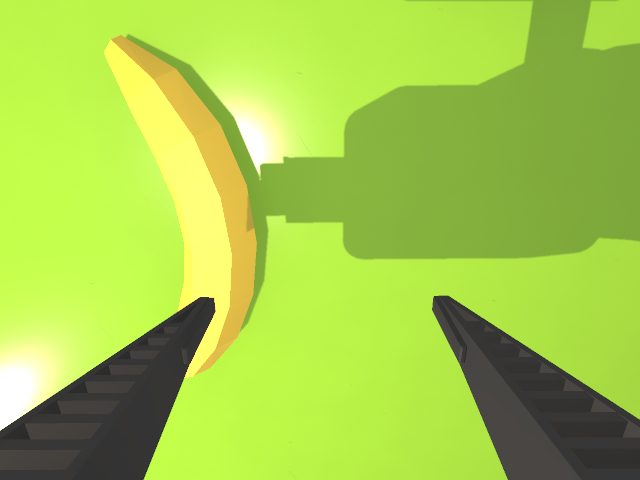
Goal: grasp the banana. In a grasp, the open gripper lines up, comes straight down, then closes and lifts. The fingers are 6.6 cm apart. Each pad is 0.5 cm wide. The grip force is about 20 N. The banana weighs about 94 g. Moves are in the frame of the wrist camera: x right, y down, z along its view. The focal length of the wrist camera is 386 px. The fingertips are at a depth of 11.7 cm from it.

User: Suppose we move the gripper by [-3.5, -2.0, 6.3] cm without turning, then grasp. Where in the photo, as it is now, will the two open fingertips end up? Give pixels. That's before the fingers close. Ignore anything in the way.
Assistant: [177, 238] and [318, 236]

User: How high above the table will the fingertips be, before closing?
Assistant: 1.2 cm

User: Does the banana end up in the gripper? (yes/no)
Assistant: yes
